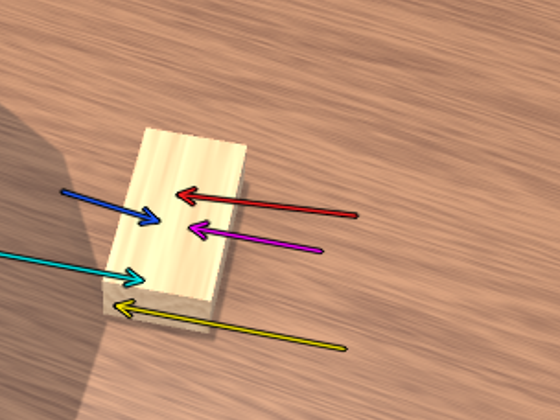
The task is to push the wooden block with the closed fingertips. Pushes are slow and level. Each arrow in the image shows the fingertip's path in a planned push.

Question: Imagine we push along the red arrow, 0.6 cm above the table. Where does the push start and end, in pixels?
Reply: From (355, 215) to (179, 194)

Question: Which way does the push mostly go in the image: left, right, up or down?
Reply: left

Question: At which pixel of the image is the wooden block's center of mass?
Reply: (176, 227)

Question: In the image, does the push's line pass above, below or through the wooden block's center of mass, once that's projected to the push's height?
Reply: Above it

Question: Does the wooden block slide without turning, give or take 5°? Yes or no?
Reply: No
